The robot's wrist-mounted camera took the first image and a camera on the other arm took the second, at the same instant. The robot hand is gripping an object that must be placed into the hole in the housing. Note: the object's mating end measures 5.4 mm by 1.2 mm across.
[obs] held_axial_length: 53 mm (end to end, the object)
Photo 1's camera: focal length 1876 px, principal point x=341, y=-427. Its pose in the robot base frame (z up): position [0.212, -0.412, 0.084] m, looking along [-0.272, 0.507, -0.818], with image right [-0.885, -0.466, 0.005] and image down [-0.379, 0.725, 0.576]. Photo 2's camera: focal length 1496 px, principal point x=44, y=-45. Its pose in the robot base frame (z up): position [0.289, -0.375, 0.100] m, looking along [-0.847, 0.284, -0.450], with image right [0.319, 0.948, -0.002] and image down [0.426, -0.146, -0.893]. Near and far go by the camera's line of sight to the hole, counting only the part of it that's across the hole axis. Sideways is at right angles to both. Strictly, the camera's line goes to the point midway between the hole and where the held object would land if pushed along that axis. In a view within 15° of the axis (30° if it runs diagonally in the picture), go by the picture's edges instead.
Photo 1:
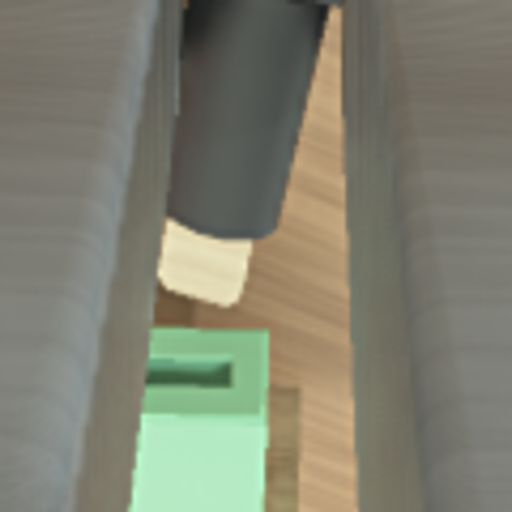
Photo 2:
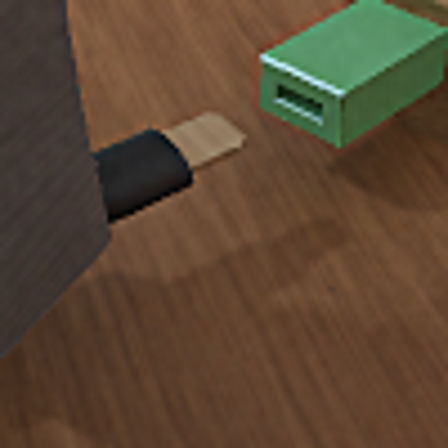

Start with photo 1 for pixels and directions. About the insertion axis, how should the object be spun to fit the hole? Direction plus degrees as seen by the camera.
CCW 13°
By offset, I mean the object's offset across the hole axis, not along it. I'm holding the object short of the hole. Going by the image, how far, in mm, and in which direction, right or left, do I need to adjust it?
0.8 mm, left
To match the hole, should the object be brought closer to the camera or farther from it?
Farther
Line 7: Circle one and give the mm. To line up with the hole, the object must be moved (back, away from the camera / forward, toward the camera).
Back, away from the camera, 0.9 mm
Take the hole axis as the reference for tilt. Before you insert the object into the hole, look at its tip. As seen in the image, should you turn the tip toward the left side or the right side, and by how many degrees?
The right side, 7 degrees
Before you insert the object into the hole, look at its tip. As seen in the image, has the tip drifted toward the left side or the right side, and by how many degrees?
The left side, 7 degrees
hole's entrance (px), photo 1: x=184, y=371
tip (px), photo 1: x=198, y=292
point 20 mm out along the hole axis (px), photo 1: x=185, y=185
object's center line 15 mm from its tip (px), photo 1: x=228, y=143
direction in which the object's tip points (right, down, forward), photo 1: [-0.16, 0.81, 0.57]
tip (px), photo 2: x=232, y=128
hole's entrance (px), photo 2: x=298, y=102
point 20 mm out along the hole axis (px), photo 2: x=176, y=175
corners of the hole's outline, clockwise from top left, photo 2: x=277, y=84, x=322, y=105, x=320, y=120, x=276, y=98
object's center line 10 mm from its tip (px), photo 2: x=160, y=161
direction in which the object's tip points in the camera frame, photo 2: [0.80, -0.27, 0.53]
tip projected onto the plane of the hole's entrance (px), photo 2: x=292, y=92
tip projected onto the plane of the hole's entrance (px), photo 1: x=197, y=383
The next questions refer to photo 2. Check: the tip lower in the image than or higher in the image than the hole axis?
higher
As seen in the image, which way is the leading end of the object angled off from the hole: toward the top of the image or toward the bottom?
bottom
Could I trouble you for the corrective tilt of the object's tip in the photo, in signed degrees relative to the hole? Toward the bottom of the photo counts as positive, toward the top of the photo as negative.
-5°
